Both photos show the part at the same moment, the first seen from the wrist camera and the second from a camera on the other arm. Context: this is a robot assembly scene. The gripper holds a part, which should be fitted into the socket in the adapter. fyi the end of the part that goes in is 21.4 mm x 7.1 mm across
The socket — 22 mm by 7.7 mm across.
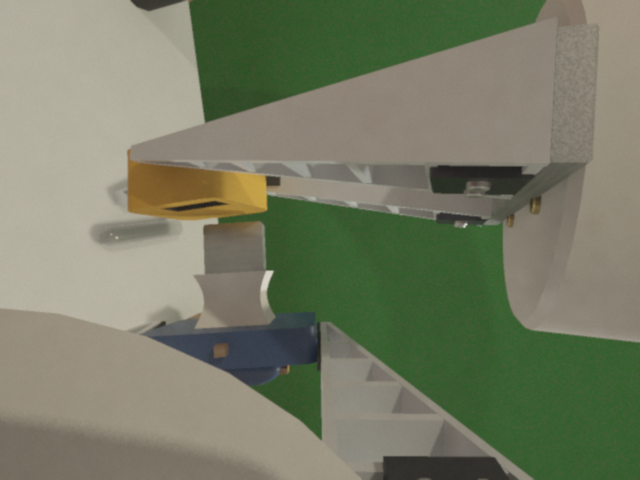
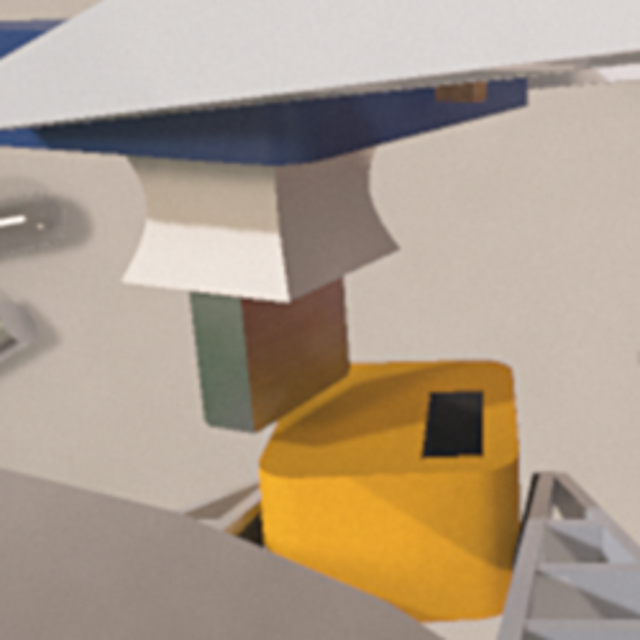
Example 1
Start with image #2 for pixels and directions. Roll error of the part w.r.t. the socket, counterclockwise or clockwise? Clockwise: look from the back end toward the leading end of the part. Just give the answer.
clockwise
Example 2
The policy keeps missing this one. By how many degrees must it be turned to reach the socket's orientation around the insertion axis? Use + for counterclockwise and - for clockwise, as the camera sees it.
25°
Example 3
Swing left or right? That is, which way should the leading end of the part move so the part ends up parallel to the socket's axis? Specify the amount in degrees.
0 degrees
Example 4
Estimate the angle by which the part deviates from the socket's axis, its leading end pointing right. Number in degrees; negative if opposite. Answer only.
0
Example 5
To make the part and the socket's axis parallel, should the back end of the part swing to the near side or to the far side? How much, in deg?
0 degrees
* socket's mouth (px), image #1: x=195, y=206
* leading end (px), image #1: x=234, y=224
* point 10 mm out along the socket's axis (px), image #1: x=195, y=237
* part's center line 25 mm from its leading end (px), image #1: x=236, y=291
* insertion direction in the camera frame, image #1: [-0.05, -1.00, 0.09]
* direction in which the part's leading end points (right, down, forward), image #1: [-0.06, -0.99, 0.08]
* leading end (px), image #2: x=282, y=399
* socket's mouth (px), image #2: x=454, y=421
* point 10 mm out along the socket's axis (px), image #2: x=452, y=350
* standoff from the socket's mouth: 3 mm
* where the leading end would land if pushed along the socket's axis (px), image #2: x=284, y=424
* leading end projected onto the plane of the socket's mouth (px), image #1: x=234, y=214
